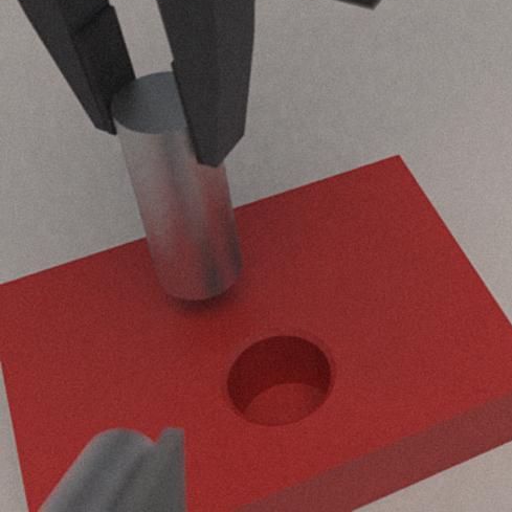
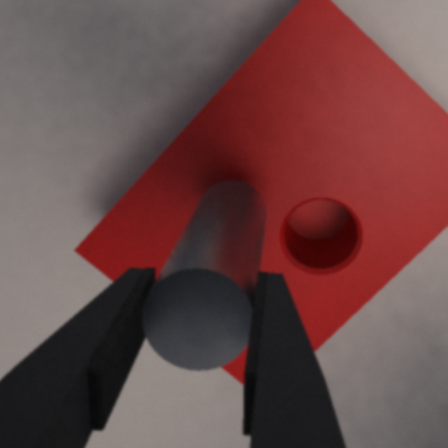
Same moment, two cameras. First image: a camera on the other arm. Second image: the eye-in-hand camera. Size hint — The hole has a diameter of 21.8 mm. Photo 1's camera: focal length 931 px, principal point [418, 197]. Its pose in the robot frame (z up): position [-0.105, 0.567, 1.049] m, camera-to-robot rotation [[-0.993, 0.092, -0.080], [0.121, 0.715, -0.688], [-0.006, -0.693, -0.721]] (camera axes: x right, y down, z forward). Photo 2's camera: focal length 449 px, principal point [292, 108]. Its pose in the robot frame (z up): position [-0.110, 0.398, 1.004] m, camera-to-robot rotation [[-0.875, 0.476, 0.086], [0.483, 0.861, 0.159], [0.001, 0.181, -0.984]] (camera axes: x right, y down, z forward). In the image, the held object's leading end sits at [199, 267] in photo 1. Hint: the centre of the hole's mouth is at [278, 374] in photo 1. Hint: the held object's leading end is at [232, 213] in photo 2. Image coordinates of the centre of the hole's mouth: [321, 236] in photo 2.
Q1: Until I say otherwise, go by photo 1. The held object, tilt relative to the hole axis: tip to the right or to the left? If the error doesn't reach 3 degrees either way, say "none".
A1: none
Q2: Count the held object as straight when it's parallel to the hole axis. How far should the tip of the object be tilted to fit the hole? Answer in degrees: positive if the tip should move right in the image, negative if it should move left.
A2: +2°
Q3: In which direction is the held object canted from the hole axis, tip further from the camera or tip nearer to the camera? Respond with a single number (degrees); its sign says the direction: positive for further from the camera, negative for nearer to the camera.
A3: -1
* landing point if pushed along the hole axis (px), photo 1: [208, 298]
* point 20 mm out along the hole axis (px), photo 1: [266, 317]
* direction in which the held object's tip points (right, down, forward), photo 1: [-0.02, 0.71, 0.70]
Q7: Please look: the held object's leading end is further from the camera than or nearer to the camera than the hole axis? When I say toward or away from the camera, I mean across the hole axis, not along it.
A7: further
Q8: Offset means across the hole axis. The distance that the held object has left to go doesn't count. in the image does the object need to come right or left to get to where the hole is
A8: right
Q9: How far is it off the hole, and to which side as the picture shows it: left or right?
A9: 10.6 mm to the left
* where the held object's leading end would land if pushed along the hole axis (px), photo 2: [237, 197]
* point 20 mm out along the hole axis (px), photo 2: [326, 274]
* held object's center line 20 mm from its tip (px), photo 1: [185, 201]
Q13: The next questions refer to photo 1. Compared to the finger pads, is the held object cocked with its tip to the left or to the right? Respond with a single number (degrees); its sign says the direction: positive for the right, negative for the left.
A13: -1
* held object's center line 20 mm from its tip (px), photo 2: [221, 247]
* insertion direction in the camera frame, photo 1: [0.01, 0.69, 0.72]
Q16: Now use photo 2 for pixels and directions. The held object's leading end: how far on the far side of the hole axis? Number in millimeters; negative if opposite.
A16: -10.4
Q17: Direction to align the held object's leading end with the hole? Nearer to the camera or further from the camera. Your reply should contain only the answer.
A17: further
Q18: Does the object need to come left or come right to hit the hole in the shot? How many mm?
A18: Right, 24.9 mm
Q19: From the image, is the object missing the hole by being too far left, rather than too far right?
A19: Yes
